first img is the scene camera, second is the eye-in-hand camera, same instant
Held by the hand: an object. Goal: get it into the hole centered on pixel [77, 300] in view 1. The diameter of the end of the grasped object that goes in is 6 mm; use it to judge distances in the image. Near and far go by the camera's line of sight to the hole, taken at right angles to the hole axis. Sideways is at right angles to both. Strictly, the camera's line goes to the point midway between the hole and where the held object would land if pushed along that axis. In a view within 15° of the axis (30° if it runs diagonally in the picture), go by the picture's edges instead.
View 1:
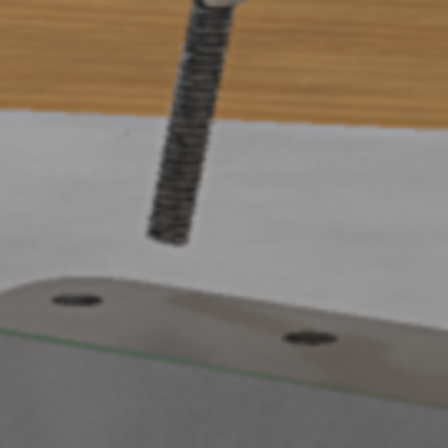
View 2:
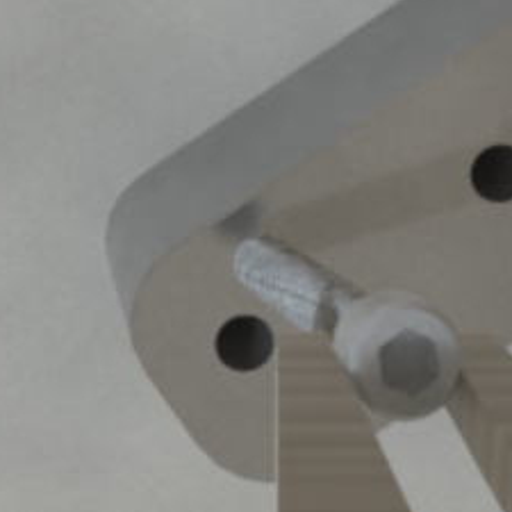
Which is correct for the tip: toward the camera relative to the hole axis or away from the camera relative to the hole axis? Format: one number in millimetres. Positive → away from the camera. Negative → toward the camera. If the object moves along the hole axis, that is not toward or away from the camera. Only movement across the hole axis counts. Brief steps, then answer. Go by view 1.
View 1: tip at (166,240), hole at (77,300)
View 2: tip at (260,262), hole at (244,343)
Let g be the gap along the axis, d the offset away from view 1's camera, and s the offset to the right in view 1
s ≈ 11.0 mm
In view 1 it looks 7.6 mm out along the axis: 0.97 g + 0.24 d = 7.6
In view 2 it looks -6.6 mm out along the axis: 0.44 g - 0.66 d - 0.61 s = -6.6
Solving: g = 6.8 mm, d = 4.3 mm
So: 4.3
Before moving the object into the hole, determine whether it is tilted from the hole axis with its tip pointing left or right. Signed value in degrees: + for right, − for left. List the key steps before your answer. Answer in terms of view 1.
Tip at (166,240)
20 mm back along its center line: (197,86)
If it were straight, that would be at (167,83)
The difference has a component of 30.1 px right
At about 8.1 px/mm, that's 30.1 / 8.1 = 3.7 mm
Its back end leans asin(3.7 / 20) = 11° that way, so its tip points left
So: -11
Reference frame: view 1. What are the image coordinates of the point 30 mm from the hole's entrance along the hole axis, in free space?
(77,63)
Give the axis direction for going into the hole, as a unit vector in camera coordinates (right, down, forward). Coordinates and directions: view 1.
[0.00, 0.98, 0.20]
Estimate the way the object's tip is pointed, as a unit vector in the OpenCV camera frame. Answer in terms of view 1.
[-0.18, 0.96, 0.21]
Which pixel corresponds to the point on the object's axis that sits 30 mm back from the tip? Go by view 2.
(365,333)
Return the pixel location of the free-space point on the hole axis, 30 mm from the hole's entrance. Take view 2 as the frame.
(312,485)
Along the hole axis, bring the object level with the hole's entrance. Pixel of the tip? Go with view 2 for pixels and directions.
(247,239)
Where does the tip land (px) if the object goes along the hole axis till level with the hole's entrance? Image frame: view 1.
(165,292)
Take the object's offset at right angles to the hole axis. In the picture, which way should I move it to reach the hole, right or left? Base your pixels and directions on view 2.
left
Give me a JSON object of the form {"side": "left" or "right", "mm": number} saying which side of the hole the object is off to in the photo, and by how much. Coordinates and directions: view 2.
{"side": "right", "mm": 5.6}
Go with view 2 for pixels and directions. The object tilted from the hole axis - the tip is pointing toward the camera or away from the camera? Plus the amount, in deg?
away, 7°
